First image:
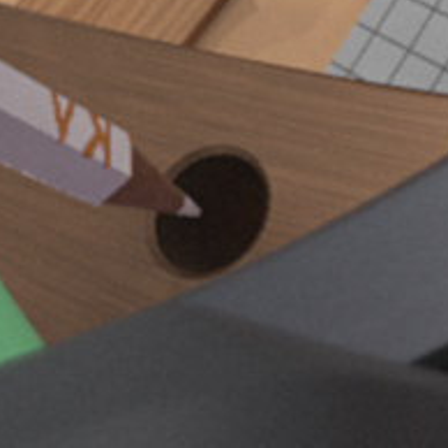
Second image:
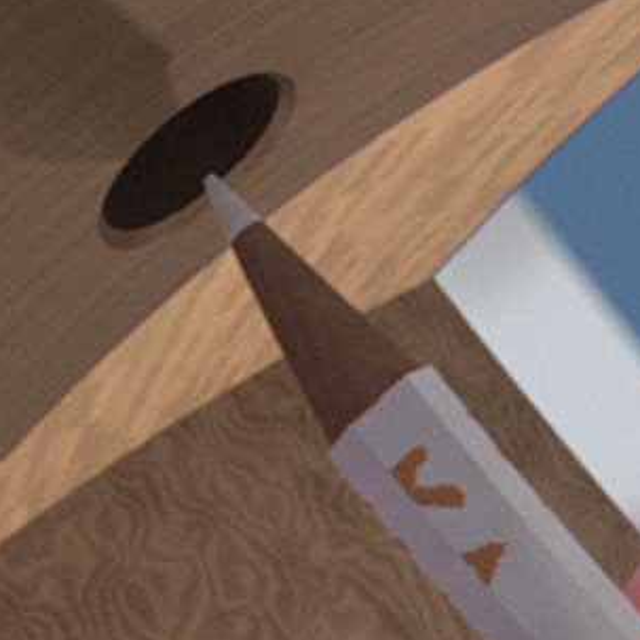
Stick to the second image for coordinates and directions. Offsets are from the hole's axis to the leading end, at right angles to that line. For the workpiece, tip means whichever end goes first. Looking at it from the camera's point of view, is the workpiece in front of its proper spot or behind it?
front
